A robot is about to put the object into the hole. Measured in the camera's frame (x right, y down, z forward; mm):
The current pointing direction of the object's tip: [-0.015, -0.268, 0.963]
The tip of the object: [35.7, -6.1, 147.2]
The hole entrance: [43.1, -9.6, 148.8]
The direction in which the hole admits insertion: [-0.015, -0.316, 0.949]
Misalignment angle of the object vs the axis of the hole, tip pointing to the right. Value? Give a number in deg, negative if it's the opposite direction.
0
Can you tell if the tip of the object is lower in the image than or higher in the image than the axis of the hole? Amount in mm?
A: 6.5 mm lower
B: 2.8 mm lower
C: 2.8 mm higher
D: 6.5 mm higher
B
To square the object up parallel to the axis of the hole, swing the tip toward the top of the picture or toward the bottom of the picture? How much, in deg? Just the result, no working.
up, 3°
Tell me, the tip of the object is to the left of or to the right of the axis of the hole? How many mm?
left, 7.4 mm
